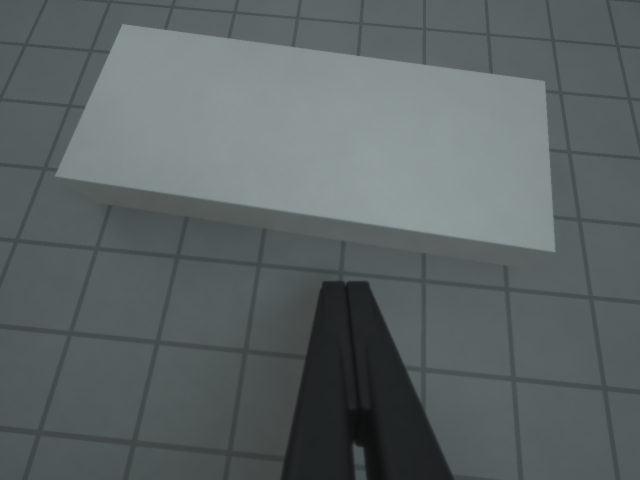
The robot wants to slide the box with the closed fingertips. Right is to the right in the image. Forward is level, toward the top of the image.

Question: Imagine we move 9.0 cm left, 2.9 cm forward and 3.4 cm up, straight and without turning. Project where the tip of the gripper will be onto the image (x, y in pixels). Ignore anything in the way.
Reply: [23, 176]

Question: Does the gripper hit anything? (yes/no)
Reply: no
